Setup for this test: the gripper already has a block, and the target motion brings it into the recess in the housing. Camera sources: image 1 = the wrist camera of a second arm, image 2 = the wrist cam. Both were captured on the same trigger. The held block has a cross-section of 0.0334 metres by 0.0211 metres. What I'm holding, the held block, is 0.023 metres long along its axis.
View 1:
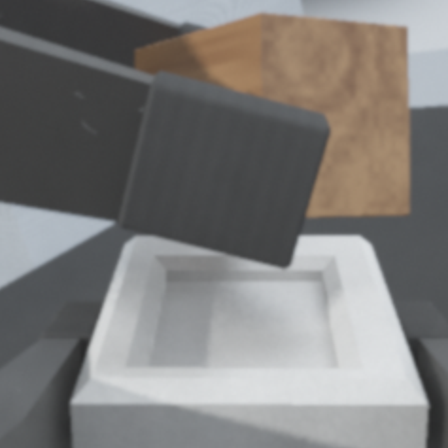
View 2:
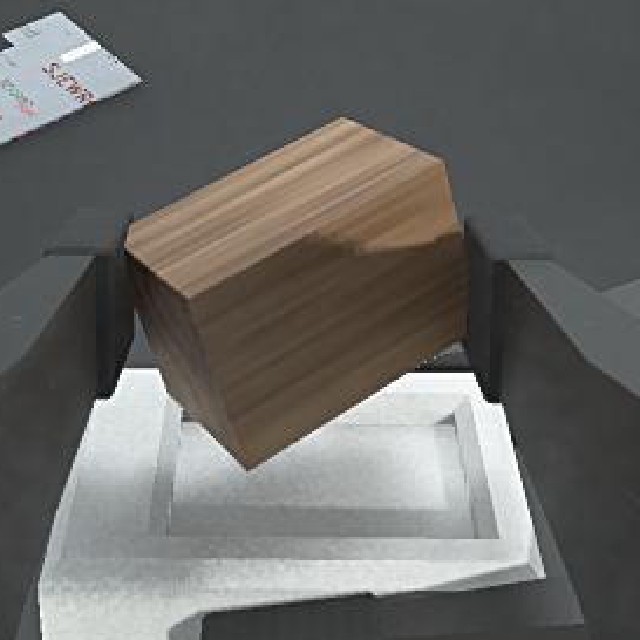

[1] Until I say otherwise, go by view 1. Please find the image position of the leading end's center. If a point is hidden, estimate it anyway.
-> x=263, y=215
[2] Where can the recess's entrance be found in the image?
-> x=244, y=303
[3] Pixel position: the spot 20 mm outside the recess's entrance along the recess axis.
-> x=244, y=159
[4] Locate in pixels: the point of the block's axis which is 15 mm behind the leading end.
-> x=262, y=100
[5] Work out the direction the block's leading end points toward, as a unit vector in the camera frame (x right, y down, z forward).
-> [0.01, 1.00, 0.04]
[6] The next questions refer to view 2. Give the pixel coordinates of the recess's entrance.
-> x=320, y=458
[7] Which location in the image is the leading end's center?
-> x=323, y=361
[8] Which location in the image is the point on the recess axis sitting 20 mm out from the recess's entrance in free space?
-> x=325, y=320
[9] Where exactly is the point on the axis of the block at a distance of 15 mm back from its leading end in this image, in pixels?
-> x=291, y=257
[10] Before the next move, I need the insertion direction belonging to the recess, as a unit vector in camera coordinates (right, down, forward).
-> [-0.02, 0.91, 0.41]
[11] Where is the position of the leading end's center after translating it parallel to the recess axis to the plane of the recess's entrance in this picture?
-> x=320, y=445
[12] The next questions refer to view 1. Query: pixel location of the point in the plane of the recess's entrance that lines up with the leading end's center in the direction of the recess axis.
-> x=263, y=304
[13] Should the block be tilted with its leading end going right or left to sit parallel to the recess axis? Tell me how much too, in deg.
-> 1° left
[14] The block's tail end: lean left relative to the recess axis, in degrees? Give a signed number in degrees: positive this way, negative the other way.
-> 1
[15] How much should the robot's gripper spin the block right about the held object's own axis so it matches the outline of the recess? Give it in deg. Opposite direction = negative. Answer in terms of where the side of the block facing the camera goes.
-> -31
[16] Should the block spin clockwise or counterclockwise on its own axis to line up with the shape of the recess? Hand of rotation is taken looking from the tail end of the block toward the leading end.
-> Clockwise
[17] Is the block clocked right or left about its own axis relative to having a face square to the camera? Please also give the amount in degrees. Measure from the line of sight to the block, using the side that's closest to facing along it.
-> 32° right
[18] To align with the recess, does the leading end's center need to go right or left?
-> Left
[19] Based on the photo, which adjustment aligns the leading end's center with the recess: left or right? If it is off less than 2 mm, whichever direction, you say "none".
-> Left
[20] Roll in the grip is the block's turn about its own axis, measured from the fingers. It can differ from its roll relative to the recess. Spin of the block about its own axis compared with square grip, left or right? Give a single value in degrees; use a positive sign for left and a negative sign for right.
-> -31
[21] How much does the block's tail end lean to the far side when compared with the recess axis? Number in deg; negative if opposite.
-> 16
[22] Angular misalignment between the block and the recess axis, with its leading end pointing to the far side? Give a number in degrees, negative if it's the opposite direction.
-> -16
